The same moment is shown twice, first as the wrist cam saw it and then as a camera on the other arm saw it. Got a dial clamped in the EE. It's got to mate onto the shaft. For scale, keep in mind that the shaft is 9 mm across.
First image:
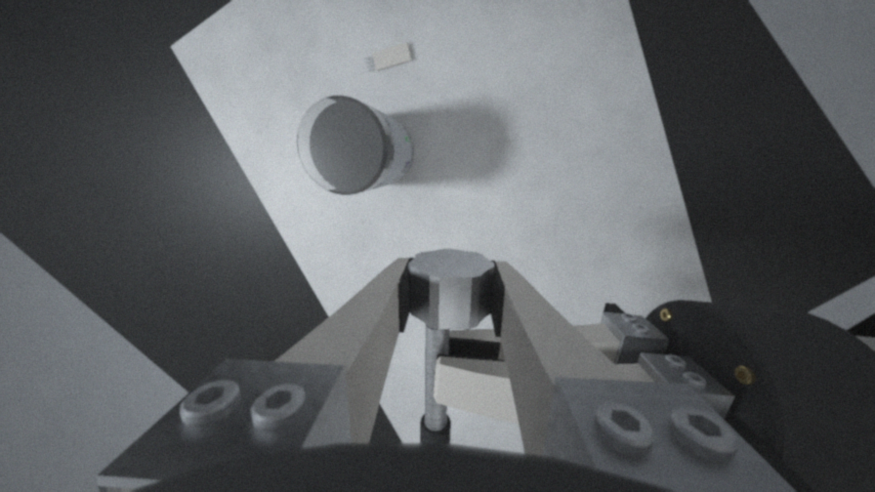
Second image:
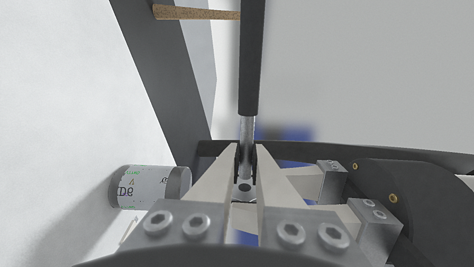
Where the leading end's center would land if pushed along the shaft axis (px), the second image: [245, 179]
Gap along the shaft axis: 6.4 mm
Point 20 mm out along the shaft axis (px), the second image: [244, 198]
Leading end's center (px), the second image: [244, 187]
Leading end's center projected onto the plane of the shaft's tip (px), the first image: [449, 324]
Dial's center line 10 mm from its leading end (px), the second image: [244, 198]
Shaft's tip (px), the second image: [245, 176]
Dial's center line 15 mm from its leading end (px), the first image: [451, 269]
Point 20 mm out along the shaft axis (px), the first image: [438, 272]
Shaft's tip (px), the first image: [437, 323]
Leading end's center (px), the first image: [449, 308]
